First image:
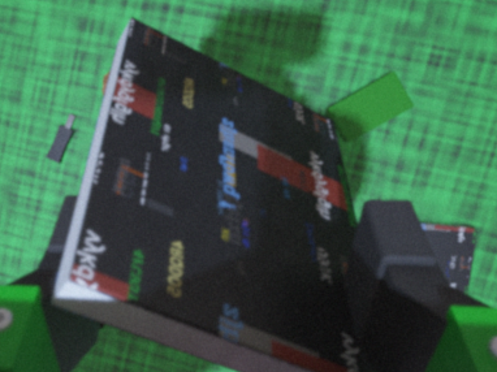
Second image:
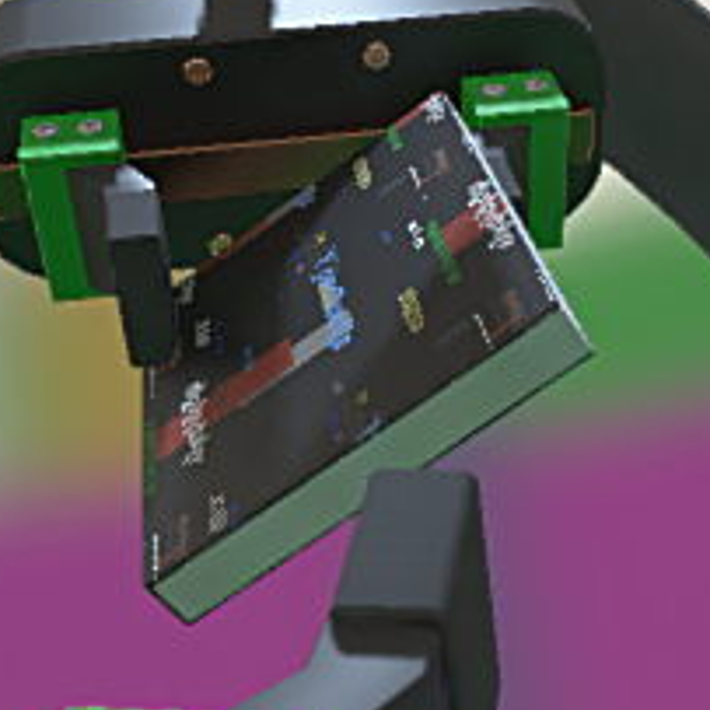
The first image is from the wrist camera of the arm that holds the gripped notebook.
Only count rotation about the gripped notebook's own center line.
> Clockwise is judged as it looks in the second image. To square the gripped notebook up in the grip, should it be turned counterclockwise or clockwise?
Clockwise

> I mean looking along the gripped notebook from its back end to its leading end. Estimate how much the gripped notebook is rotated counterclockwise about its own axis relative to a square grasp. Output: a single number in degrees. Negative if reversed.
-32
